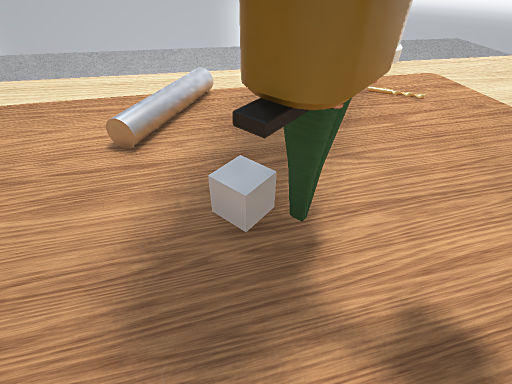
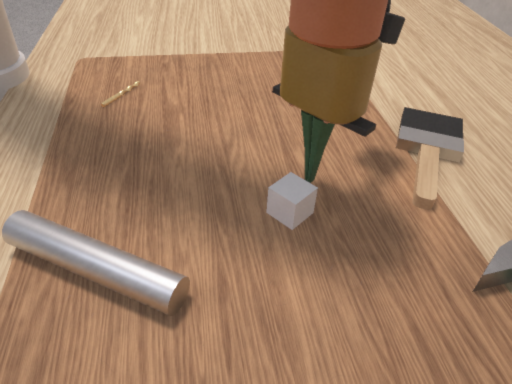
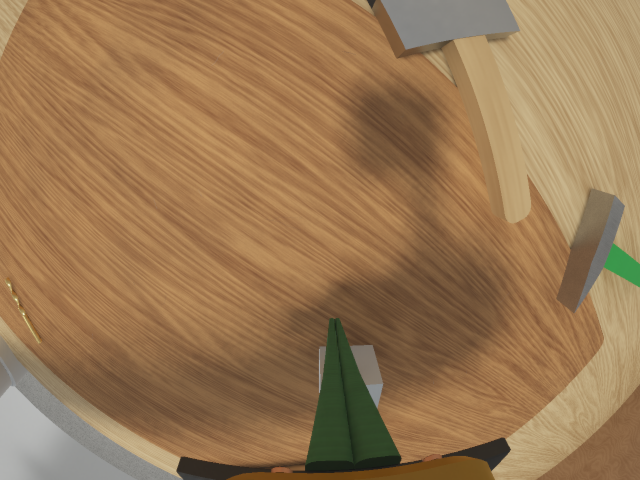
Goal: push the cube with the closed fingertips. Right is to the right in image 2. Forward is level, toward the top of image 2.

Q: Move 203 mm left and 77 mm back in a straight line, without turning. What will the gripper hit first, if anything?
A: The cube
